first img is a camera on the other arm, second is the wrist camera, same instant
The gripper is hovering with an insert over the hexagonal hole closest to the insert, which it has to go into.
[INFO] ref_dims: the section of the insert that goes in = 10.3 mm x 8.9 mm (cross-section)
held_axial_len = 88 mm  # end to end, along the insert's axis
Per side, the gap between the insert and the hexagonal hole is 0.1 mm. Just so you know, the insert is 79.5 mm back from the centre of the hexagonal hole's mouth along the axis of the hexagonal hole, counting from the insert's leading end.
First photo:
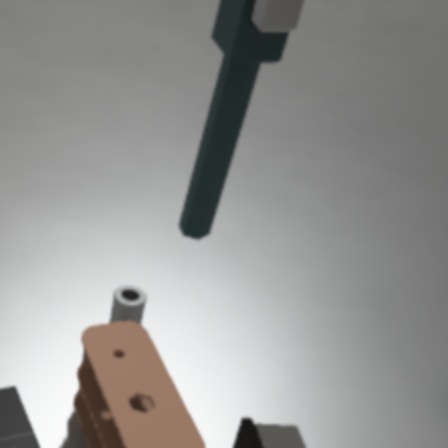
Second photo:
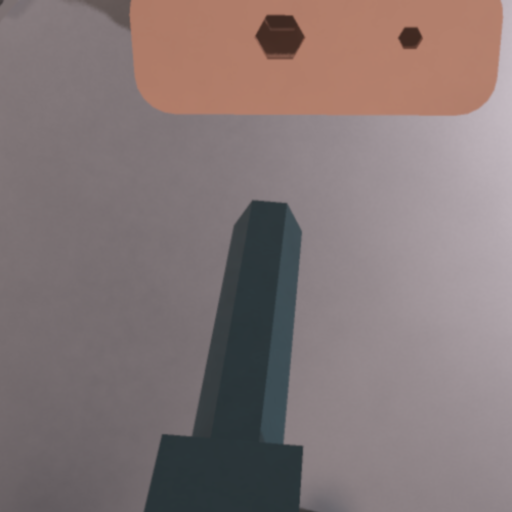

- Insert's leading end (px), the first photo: (193, 231)
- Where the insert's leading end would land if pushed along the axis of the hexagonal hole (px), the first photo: (154, 400)
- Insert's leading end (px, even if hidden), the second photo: (268, 226)
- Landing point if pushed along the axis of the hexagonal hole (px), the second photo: (280, 62)

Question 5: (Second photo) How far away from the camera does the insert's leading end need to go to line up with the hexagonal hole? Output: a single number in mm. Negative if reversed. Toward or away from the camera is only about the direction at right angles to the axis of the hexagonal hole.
-5.3

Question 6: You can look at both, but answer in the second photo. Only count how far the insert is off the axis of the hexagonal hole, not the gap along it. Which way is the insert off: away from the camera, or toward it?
away
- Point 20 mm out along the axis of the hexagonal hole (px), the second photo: (277, 67)
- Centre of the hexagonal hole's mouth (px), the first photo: (141, 402)

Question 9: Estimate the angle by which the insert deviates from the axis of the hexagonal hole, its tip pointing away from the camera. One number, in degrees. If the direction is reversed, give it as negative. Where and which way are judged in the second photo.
-2

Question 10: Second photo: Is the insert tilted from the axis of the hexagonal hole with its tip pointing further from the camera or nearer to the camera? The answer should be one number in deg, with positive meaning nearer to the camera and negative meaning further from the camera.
2
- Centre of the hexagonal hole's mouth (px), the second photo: (279, 37)
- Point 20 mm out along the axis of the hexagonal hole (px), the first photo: (149, 365)

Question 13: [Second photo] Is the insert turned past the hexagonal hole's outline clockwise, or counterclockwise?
clockwise

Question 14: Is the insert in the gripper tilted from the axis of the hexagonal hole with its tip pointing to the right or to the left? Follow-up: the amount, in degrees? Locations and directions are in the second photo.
Right, 2 degrees

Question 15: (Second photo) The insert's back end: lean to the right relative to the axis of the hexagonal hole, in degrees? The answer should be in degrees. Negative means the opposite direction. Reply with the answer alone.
-2
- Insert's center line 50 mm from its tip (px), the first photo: (233, 88)
